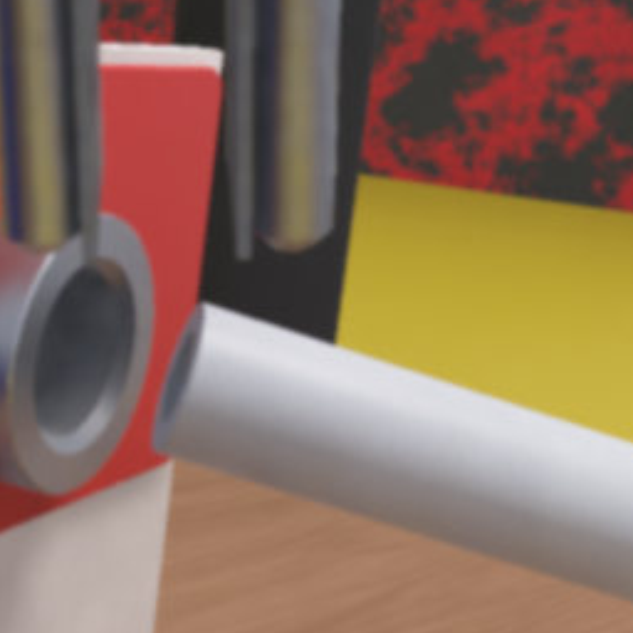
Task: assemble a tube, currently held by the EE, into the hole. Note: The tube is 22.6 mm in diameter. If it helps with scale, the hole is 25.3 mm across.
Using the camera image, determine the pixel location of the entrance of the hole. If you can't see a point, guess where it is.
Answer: (87, 355)

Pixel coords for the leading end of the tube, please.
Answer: (178, 377)

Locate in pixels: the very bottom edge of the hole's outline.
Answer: (67, 440)

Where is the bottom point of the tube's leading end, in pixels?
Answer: (154, 451)

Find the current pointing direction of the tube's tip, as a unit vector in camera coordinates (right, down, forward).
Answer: [-0.94, -0.31, -0.12]

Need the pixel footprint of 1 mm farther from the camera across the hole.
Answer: 3.2

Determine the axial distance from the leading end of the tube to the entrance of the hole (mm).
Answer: 13

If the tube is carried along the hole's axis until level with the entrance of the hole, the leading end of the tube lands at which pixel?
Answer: (101, 359)

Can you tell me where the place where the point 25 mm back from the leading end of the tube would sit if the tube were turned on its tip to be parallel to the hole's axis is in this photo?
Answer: (338, 414)

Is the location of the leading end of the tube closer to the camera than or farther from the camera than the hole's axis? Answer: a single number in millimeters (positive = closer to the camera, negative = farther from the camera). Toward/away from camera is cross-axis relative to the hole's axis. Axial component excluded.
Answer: -5

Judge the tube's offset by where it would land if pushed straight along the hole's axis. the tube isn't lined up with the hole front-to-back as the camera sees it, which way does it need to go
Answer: forward, toward the camera

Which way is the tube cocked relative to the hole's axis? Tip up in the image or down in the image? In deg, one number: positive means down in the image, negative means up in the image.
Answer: -4.8

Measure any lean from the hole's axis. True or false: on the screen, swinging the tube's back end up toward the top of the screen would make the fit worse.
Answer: False

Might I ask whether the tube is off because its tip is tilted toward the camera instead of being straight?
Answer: Yes
